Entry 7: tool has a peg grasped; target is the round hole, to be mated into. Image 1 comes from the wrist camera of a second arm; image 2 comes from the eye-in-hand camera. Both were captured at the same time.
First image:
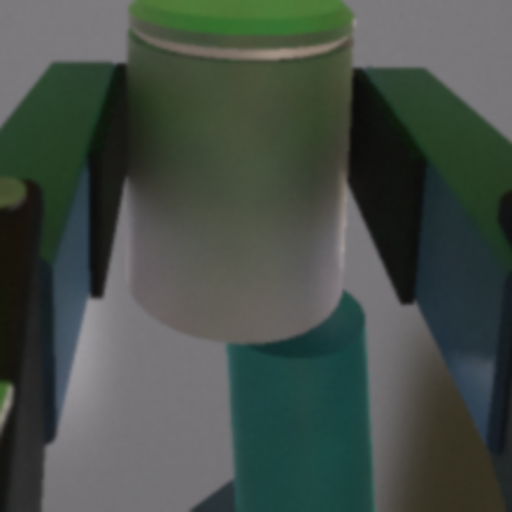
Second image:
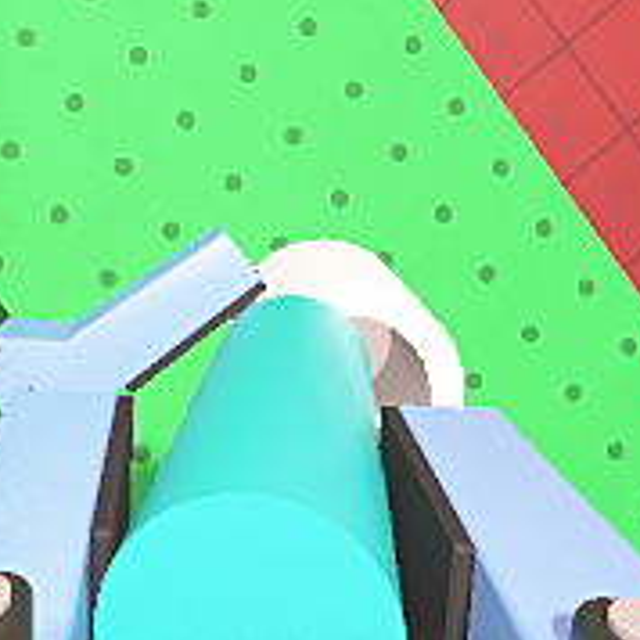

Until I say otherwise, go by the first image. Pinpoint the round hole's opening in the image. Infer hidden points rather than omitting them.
(232, 269)

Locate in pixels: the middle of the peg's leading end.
(293, 313)

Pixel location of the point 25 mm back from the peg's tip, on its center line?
(303, 481)

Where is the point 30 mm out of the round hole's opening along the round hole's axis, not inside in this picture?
(227, 454)

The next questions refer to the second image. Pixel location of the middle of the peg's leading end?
(292, 369)

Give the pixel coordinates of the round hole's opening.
(347, 396)

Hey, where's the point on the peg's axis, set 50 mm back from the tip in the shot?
(267, 518)

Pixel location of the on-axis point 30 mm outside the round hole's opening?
(379, 479)

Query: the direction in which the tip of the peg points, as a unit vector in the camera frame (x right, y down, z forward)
[0.16, -0.11, 0.98]

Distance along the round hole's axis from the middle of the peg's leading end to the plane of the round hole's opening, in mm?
4.6 mm

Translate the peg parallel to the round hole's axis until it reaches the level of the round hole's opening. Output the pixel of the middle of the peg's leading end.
(290, 360)

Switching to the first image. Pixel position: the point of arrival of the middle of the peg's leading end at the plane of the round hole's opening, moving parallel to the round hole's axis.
(294, 283)

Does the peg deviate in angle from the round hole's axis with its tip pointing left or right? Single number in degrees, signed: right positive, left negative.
-5

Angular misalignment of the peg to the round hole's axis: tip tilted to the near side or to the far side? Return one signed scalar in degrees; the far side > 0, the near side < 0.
3

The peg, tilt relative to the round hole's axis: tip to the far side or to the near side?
far side

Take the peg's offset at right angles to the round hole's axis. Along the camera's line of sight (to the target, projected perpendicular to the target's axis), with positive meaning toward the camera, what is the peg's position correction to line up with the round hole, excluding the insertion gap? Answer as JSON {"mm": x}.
{"mm": -1.9}

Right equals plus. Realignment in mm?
-9.0 mm

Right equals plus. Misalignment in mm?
9.0 mm

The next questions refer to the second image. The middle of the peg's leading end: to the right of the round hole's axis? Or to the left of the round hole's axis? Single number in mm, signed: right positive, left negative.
-5.8

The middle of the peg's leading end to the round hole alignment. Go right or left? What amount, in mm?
right, 5.8 mm
